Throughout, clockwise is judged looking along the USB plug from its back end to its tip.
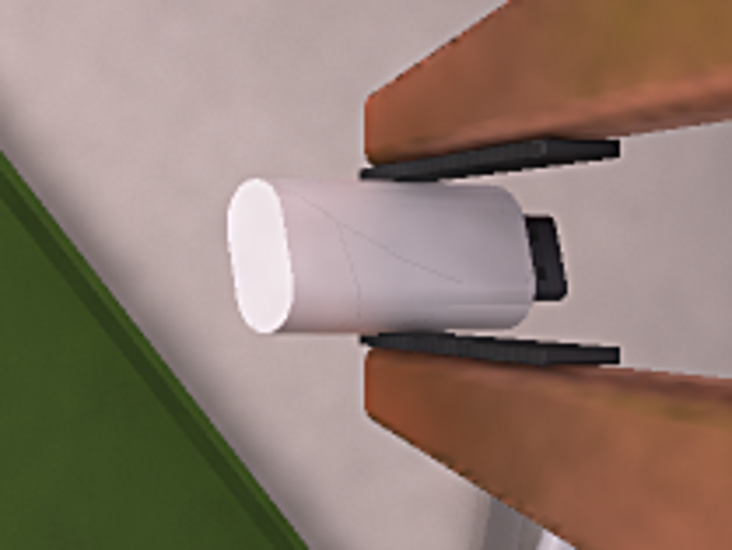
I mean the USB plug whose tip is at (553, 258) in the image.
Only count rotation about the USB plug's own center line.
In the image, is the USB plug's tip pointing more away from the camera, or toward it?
Away

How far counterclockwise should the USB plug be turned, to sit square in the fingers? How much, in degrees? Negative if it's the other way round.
-14
